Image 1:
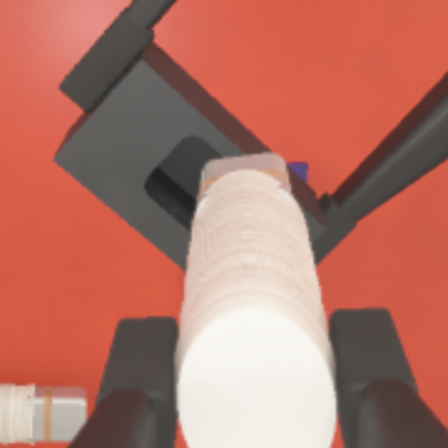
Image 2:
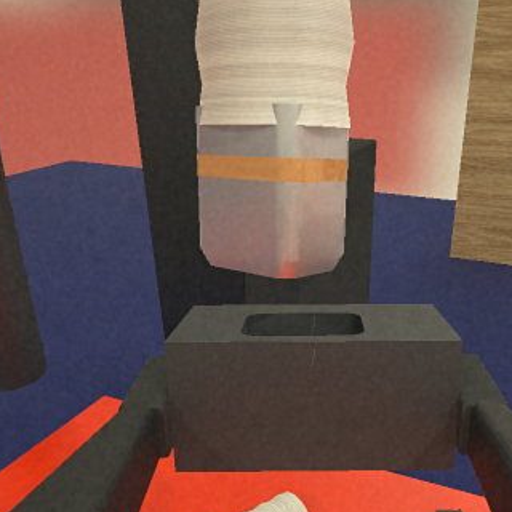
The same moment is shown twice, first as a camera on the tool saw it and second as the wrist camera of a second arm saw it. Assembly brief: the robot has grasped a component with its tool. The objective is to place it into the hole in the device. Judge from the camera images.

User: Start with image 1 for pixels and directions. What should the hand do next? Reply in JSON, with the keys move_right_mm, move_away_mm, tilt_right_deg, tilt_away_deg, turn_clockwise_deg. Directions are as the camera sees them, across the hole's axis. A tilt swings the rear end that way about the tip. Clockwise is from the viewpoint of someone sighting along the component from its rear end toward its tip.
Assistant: {"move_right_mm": -9.2, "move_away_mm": 1.3, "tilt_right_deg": 1, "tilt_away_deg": 2, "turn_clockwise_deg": -39}
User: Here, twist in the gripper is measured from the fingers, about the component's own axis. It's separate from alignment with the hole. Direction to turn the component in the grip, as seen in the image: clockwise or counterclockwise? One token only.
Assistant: clockwise
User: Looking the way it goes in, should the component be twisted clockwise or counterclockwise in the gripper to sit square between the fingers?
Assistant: It should be twisted clockwise in the gripper.
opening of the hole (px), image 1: (205, 194)
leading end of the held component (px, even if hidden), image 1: (249, 207)
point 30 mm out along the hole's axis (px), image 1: (203, 244)
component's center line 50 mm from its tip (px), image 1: (252, 303)
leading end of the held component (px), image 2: (271, 266)
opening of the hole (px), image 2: (303, 323)
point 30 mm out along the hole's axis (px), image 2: (301, 170)
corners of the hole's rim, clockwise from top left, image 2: (248, 313), (359, 312), (366, 335), (238, 336)
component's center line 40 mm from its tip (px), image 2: (272, 26)
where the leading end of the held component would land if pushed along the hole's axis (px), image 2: (273, 333)
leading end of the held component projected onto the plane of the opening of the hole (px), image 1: (247, 188)
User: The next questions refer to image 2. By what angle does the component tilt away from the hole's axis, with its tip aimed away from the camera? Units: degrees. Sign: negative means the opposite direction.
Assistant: 1
